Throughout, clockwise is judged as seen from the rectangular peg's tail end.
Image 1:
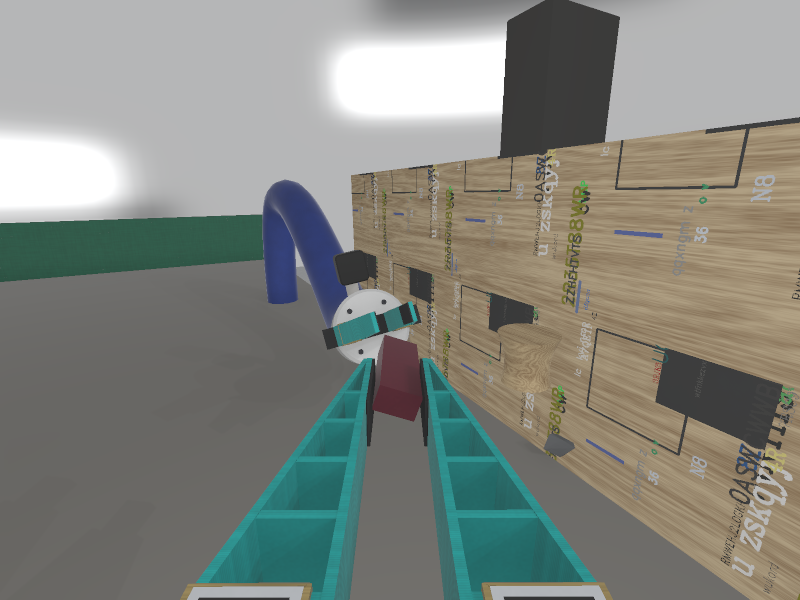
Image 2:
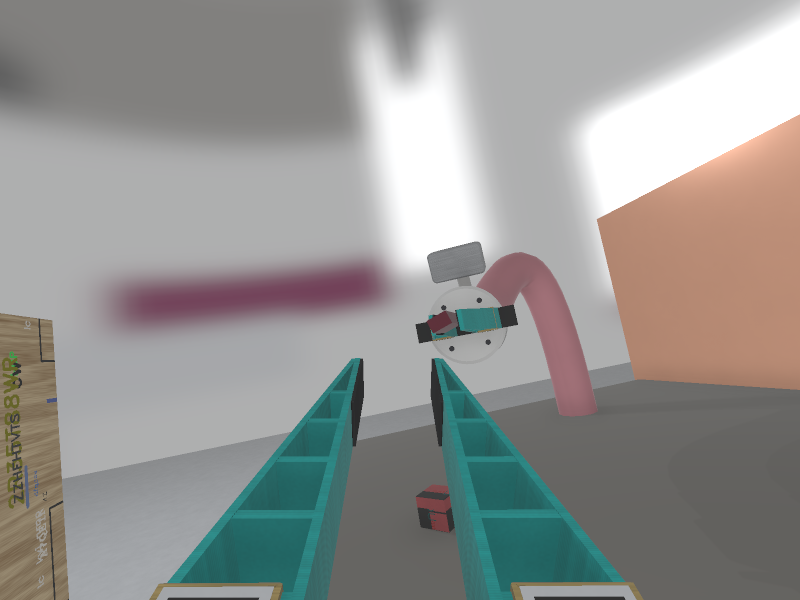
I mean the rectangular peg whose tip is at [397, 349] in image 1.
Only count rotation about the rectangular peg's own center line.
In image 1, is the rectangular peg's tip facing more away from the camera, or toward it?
Away

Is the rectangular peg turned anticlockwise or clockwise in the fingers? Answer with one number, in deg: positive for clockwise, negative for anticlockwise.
18

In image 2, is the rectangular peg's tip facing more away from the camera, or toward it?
Toward
